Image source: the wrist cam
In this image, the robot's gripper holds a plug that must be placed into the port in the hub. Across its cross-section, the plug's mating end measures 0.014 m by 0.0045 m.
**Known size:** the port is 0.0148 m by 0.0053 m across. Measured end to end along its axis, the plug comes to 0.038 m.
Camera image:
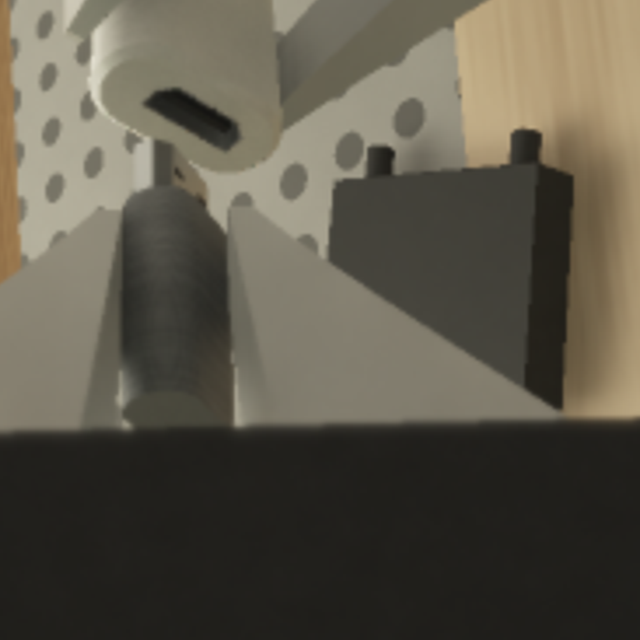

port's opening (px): [196, 117]
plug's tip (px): [175, 167]
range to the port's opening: 20.2 cm
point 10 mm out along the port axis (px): [197, 166]
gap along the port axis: 12.4 mm
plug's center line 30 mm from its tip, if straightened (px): [173, 346]

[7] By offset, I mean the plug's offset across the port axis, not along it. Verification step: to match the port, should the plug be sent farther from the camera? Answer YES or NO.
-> YES

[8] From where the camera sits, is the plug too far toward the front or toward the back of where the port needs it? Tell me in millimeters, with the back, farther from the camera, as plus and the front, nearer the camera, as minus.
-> -2.2 mm

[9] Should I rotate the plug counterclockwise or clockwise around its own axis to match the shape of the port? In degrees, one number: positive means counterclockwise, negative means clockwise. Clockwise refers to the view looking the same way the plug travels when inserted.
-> 24

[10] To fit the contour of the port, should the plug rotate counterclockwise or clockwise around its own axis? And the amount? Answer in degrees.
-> counterclockwise, 24°

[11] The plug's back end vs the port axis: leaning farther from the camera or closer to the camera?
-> farther

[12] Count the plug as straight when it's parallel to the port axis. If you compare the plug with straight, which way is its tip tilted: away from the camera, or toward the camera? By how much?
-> Toward the camera, 7 degrees
